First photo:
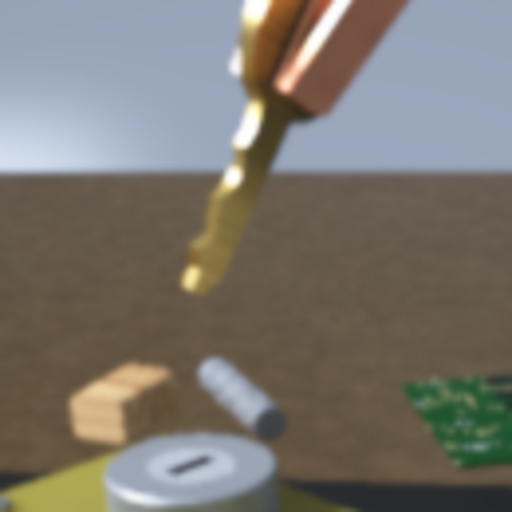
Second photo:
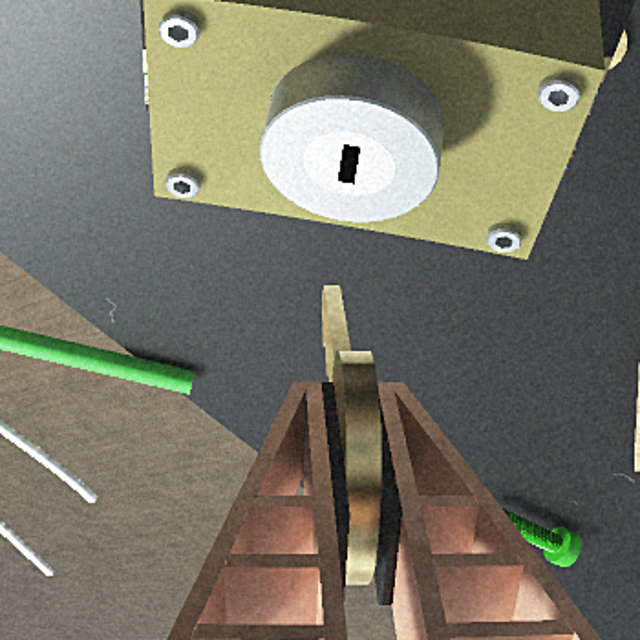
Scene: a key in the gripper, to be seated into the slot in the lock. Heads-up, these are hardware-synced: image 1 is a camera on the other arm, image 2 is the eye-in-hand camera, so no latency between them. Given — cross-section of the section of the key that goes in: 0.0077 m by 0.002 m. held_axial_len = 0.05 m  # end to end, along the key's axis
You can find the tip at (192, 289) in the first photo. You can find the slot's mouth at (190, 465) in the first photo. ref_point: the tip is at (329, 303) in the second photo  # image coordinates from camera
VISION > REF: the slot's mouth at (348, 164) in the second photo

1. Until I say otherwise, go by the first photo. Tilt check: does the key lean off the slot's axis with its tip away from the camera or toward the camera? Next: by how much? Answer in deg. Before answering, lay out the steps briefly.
If it were straight, the key would be seen about 74° from end-on
It's seen about 88° from end-on
Its back end leans 88 - 74 = 14° away from the camera, so its tip points toward the camera
Answer: Toward, 14°
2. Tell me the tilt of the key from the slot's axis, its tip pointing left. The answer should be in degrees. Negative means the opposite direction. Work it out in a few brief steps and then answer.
Tip at (192, 289)
20 mm back along its center line: (248, 163)
If it were straight, that would be at (181, 151)
The difference has a component of 67.1 px right
At about 6.98 px/mm, that's 67.1 / 6.98 = 9.6 mm
Its back end leans asin(9.6 / 20) = 29° that way, so its tip points left
Answer: 29
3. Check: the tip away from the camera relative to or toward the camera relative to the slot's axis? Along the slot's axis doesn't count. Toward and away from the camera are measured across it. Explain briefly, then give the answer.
The first photo: tip at (192, 289), slot at (190, 465)
The second photo: tip at (329, 303), slot at (348, 164)
Let g be the gap along the axis, d the offset away from the first photo's camera, and s the offset to the right in the first photo
s ≈ 2.3 mm
In the first photo it looks 25.8 mm out along the axis: 0.92 g + 0.39 d = 25.8
In the second photo it looks 0.5 mm across the axis (right is positive): -0.79 d + 0.61 s = 0.5
Solving: g = 27.6 mm, d = 1.1 mm
Answer: Away
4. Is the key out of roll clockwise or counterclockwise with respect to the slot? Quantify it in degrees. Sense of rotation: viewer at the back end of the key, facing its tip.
Counterclockwise, 5°
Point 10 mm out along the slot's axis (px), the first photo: (185, 405)
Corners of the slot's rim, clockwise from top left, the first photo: (164, 471), (205, 455), (216, 460), (175, 475)
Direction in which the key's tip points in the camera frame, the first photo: [-0.43, 0.89, 0.18]
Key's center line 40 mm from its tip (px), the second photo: (353, 475)
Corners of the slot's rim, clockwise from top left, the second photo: (343, 143), (361, 146), (354, 184), (337, 181)
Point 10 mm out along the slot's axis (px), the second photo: (340, 214)
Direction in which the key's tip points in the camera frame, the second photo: [-0.01, -0.54, 0.84]
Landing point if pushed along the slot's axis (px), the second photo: (354, 153)
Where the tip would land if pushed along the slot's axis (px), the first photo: (205, 461)
